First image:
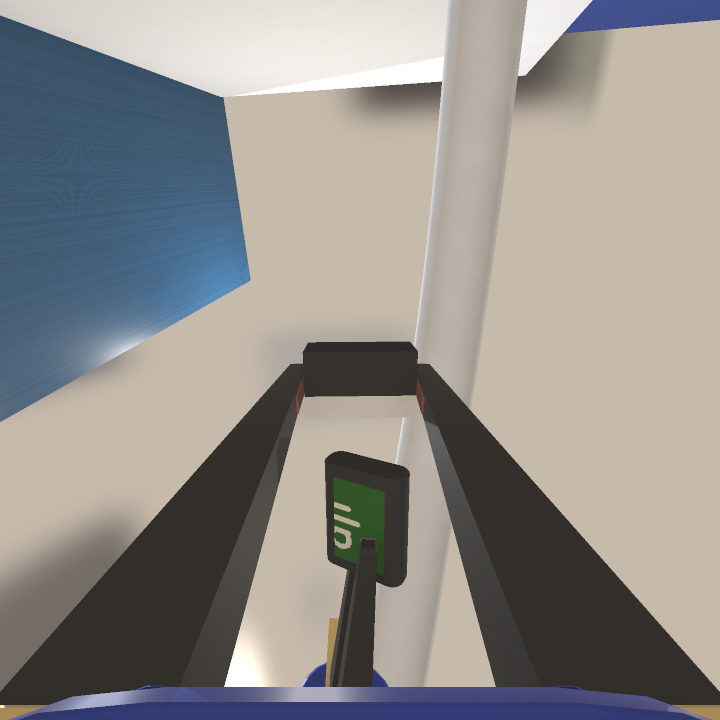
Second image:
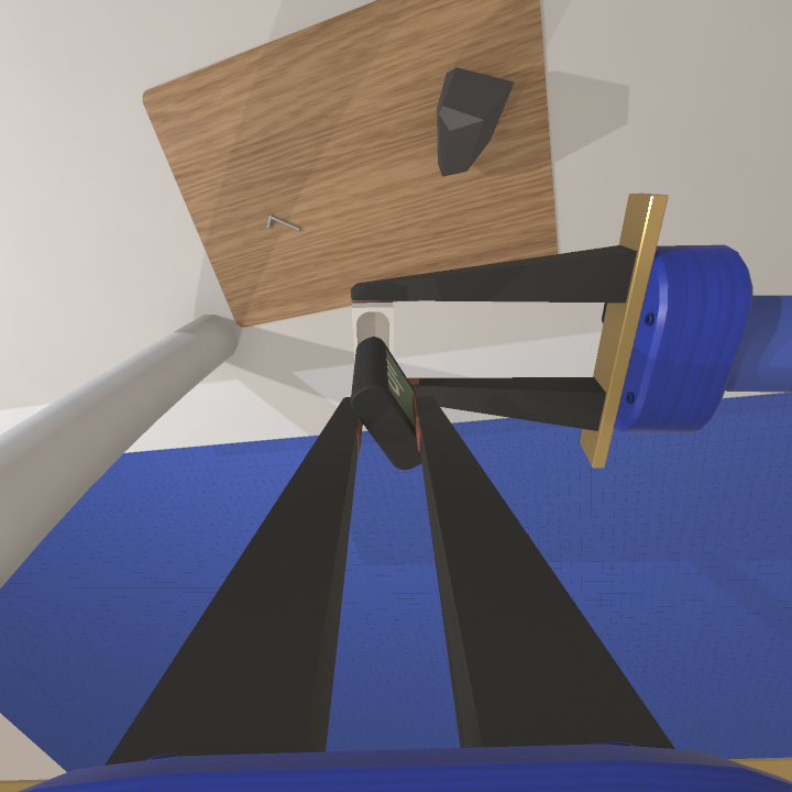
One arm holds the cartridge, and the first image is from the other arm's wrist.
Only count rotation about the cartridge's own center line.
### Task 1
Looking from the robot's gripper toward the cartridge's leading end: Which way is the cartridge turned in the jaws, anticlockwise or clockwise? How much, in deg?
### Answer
anticlockwise, 30°

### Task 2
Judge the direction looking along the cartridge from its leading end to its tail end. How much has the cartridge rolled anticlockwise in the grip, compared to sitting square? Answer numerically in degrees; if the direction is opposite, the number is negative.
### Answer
-30

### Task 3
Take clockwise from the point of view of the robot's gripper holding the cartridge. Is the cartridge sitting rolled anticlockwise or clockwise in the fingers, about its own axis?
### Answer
anticlockwise

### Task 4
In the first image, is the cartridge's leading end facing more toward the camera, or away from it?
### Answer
toward
